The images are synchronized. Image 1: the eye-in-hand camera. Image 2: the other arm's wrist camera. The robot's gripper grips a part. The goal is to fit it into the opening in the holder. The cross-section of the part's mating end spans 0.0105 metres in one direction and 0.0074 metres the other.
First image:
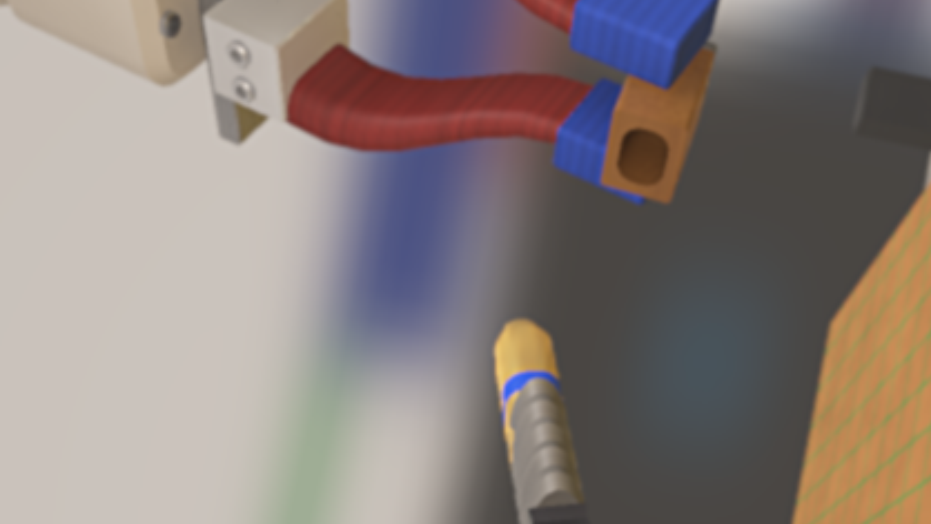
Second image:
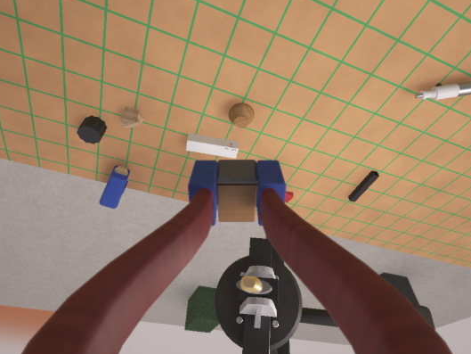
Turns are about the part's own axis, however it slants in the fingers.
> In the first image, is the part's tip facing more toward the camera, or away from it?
away
